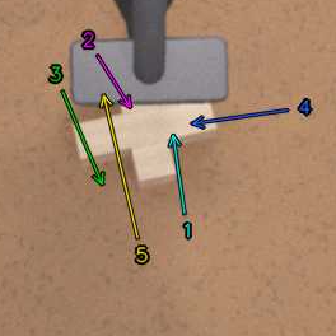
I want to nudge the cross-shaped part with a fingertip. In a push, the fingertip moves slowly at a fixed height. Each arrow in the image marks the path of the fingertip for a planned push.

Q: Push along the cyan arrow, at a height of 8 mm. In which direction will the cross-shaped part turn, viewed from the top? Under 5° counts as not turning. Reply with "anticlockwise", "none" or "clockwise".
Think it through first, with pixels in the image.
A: The push goes from (184, 213) to (173, 135).
In the image, it goes mostly up.
The center of mass is at (144, 131).
The push's line passes right of the center of mass.
Pushing up, right of the center of mass, turns it counterclockwise.
Answer: anticlockwise
